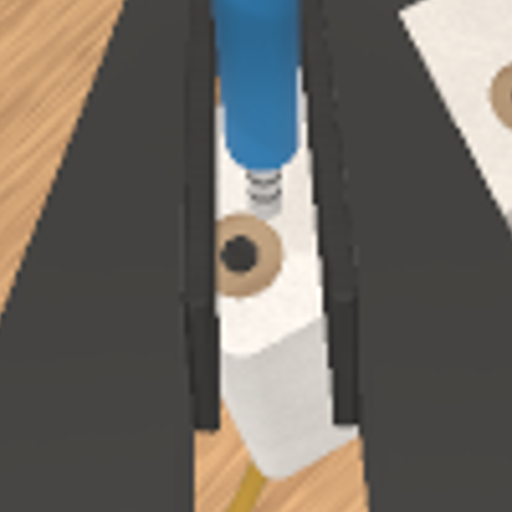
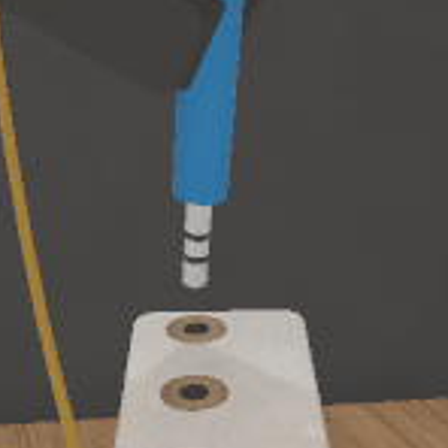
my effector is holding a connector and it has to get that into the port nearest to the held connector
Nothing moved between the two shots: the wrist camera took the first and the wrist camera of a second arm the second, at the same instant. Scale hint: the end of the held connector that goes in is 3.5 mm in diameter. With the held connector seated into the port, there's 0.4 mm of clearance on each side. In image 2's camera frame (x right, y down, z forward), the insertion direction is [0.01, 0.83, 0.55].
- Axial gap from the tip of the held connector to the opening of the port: 9.3 mm
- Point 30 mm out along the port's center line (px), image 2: [189, 131]
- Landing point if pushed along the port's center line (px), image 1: [271, 237]
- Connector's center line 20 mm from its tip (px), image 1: [260, 105]
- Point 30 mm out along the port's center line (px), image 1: [213, 146]
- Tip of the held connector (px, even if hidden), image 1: [265, 206]
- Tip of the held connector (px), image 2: [194, 284]
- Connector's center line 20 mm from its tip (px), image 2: [202, 150]
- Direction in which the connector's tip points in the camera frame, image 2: [-0.08, 0.78, 0.63]
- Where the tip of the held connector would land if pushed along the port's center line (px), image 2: [196, 341]
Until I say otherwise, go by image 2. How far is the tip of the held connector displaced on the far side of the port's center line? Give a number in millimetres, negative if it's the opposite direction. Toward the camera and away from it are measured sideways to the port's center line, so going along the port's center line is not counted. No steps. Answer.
-3.9
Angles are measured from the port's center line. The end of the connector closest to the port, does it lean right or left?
It leans left.
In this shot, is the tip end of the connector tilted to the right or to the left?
It's tilted to the left.
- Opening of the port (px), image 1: [240, 255]
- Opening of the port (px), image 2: [196, 329]
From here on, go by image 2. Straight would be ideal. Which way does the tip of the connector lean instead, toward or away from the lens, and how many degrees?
Away from the lens, 6°
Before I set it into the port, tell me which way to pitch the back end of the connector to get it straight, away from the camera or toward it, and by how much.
Away from the camera by 6°
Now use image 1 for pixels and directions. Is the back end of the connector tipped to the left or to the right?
right
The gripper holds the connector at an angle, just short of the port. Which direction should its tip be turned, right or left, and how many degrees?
Right, 4 degrees
